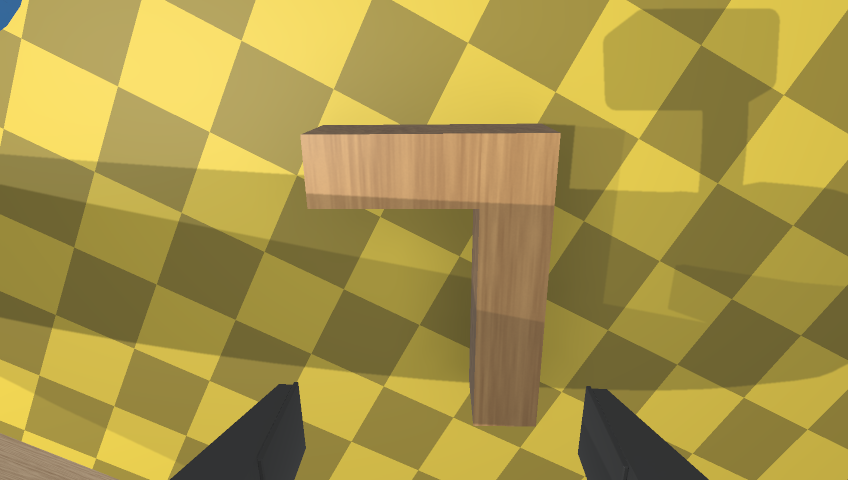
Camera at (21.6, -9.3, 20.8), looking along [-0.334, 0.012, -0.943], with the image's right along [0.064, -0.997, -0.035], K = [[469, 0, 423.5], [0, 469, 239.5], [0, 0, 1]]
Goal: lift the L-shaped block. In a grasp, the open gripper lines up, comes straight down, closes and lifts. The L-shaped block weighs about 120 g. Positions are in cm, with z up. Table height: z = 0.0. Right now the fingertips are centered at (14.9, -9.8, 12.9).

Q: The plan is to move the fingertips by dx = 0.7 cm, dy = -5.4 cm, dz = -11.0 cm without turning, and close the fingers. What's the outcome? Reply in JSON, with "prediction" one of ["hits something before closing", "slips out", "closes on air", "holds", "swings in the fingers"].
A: {"prediction": "hits something before closing"}

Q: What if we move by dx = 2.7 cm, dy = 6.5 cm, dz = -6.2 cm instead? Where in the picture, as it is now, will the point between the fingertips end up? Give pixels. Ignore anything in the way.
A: (240, 196)

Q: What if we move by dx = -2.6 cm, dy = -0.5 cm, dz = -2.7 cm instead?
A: (450, 428)

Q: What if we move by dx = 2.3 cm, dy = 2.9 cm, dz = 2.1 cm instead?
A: (262, 375)
